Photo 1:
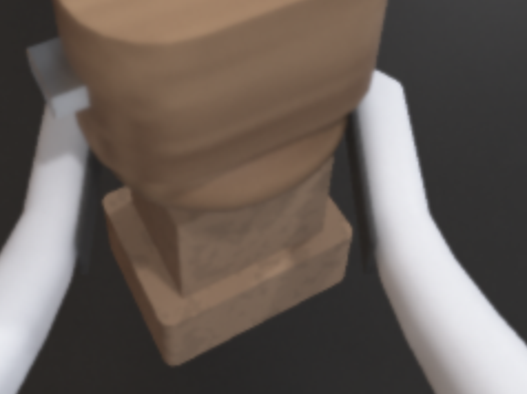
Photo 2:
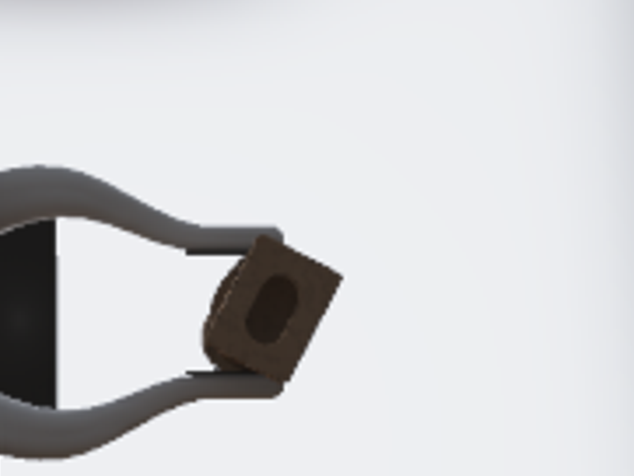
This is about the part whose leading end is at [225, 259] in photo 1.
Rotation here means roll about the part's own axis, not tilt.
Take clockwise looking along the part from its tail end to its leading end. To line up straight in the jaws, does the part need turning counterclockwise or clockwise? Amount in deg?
clockwise, 27.8 deg
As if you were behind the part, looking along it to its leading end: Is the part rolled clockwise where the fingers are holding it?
no
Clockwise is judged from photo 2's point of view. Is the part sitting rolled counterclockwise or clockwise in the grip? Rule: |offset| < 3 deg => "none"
clockwise
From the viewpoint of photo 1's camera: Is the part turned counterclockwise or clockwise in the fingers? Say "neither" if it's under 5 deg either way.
counterclockwise
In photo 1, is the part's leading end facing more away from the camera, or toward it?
away
